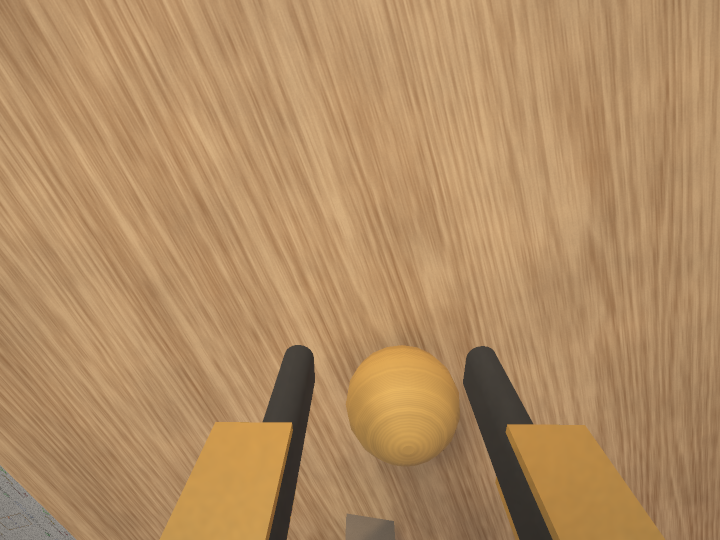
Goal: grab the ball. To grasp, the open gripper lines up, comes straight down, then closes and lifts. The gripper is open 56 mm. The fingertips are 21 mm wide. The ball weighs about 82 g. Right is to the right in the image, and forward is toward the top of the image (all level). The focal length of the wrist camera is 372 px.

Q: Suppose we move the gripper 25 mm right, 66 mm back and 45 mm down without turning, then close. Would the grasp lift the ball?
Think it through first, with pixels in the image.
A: Open fingertips: (374, 412) and (475, 413)
Their height above the table: 38 mm
Way in: a finger hits the ball at (373, 440).
Answer: No
